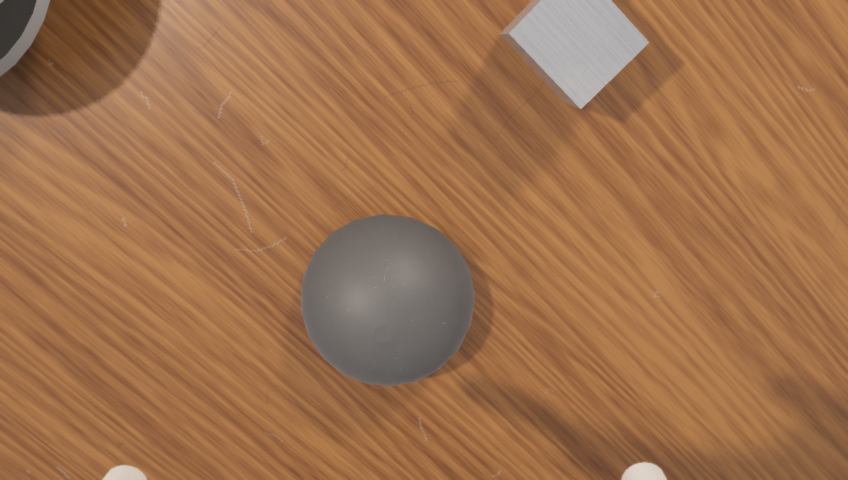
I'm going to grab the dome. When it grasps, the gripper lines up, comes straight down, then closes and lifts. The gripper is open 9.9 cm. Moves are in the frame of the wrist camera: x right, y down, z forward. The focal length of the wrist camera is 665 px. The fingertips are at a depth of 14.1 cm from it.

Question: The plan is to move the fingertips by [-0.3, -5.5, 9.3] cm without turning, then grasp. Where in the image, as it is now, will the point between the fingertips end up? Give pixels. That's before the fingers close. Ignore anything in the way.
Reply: [392, 229]

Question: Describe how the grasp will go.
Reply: A finger catches its edge, and pushes it aside.
